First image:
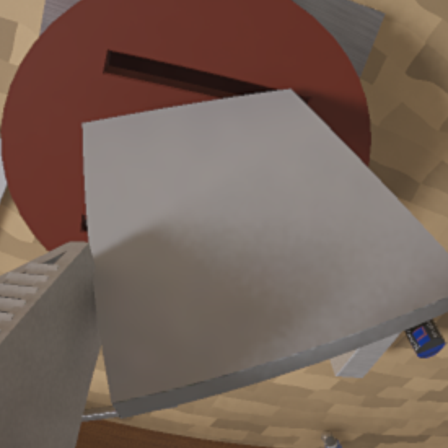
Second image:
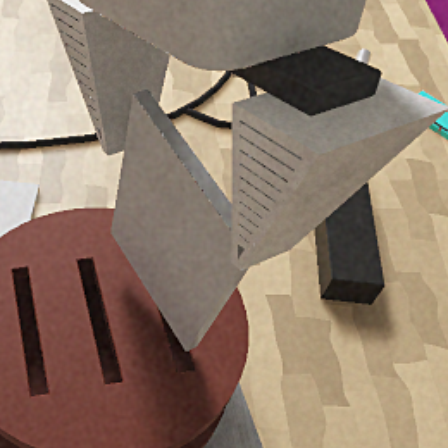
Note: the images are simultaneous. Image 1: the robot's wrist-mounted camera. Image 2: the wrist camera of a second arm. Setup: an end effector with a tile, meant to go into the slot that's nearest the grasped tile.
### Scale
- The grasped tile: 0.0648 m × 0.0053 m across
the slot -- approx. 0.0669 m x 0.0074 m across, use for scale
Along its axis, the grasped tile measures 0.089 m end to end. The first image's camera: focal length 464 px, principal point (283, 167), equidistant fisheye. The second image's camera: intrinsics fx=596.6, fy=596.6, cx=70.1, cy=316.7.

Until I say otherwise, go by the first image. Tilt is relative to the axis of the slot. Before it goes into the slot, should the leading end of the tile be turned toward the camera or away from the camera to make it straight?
away

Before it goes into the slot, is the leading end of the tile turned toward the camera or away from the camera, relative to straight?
toward

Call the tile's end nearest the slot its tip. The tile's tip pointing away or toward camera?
toward

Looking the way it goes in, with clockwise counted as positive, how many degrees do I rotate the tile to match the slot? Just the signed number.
+18

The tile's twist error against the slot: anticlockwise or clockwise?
The twist error is anticlockwise.

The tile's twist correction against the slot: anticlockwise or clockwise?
The twist correction is clockwise.

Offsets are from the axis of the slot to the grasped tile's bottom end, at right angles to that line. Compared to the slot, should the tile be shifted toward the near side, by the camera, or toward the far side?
Toward the near side, 4.8 mm.

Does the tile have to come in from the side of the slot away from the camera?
Yes

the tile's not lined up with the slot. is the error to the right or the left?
to the left

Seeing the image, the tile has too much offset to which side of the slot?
The left

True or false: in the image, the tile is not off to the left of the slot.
False

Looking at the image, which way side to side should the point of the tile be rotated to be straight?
Right
